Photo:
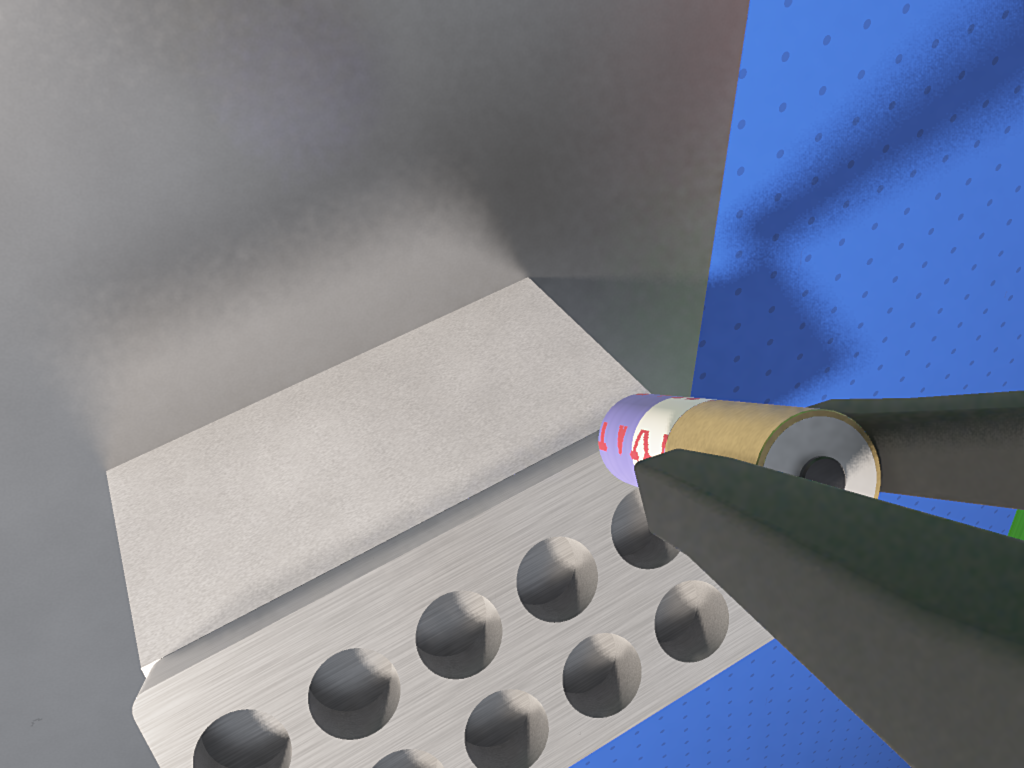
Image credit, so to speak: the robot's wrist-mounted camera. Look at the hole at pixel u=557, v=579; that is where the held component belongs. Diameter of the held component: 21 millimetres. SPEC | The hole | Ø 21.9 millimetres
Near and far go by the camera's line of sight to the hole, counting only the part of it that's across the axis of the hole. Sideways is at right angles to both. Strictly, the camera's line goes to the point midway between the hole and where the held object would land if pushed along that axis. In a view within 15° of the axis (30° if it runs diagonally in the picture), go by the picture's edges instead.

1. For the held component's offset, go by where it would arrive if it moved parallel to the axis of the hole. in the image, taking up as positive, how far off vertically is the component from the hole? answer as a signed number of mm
+38.7 mm
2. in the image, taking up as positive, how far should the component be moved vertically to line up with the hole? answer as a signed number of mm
-38.7 mm
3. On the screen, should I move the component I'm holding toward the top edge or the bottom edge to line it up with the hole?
bottom
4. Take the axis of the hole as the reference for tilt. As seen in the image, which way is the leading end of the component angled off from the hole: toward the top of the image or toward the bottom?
top
